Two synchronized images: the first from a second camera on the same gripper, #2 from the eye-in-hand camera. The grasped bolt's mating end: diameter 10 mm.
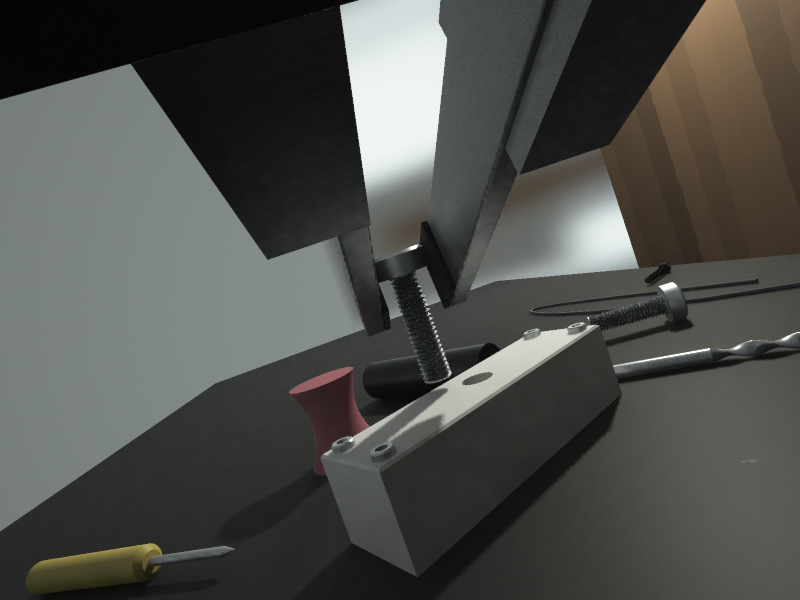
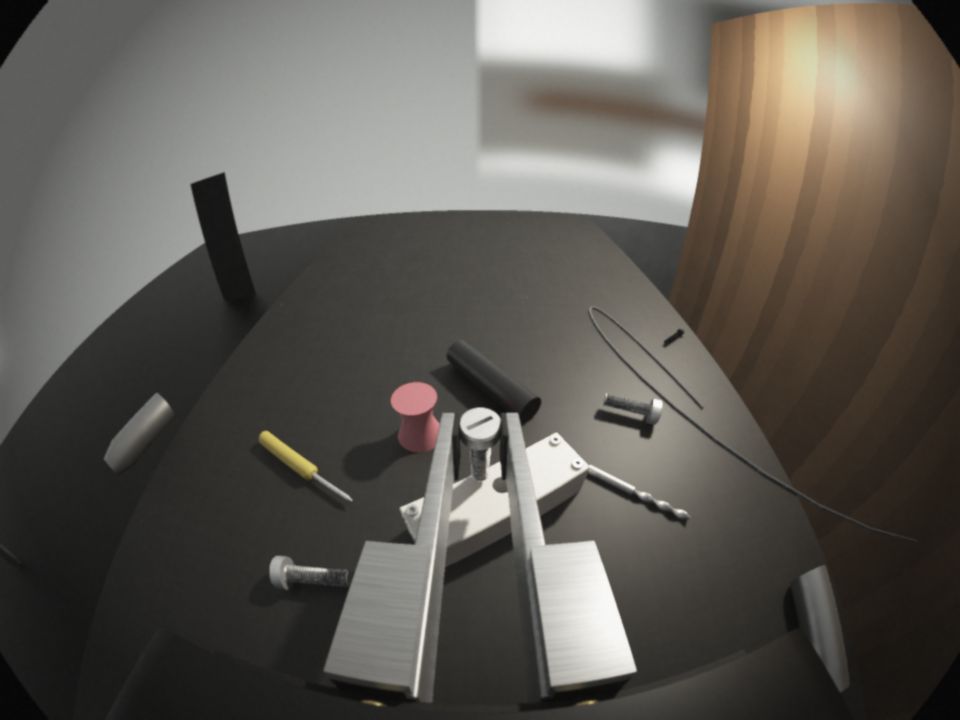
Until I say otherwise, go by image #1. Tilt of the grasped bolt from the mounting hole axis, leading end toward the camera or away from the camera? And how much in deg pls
away, 3°
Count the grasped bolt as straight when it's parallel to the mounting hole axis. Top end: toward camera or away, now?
toward
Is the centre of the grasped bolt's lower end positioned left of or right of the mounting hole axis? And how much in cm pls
left, 1.22 cm
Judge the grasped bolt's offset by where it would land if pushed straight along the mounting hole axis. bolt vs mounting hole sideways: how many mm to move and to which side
12.2 mm, right
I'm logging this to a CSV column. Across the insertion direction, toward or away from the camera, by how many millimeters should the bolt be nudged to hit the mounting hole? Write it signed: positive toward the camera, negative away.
2.8
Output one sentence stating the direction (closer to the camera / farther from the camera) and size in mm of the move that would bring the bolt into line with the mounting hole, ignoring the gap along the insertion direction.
Move it 2.8 mm closer to the camera.
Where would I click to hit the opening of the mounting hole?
(477, 378)
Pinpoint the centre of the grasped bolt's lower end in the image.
(438, 377)
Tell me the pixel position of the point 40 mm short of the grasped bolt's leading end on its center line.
(398, 265)
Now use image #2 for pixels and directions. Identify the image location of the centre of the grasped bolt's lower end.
(480, 474)
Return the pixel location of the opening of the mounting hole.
(502, 484)
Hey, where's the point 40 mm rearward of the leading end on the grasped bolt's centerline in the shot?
(480, 429)
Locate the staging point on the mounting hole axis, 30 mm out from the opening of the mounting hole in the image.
(505, 452)
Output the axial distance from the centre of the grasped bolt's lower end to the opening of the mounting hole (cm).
0.37 cm
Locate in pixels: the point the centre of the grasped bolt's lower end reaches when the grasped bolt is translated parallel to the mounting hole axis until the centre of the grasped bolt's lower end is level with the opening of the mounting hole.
(480, 477)
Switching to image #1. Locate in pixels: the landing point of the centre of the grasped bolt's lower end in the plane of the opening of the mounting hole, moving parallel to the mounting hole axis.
(441, 388)
